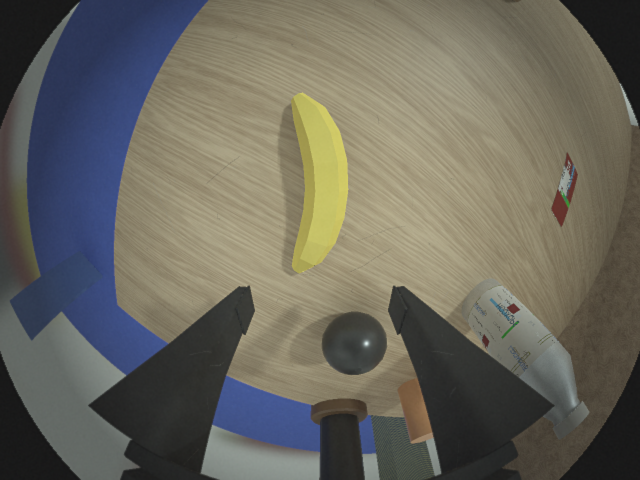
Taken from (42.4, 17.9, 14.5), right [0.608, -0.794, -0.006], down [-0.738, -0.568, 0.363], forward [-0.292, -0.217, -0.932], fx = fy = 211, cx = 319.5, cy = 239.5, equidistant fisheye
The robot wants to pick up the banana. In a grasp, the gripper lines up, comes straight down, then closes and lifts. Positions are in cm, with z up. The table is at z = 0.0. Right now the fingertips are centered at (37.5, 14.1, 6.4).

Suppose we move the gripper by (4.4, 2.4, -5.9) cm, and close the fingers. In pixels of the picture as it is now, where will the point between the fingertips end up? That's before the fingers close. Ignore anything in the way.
(333, 180)

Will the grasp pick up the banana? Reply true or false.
true

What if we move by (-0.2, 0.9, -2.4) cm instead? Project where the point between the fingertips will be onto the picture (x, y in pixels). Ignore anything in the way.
(306, 269)

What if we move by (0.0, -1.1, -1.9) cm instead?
(336, 289)

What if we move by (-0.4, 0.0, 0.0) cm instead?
(316, 305)

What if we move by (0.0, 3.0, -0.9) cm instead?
(272, 257)
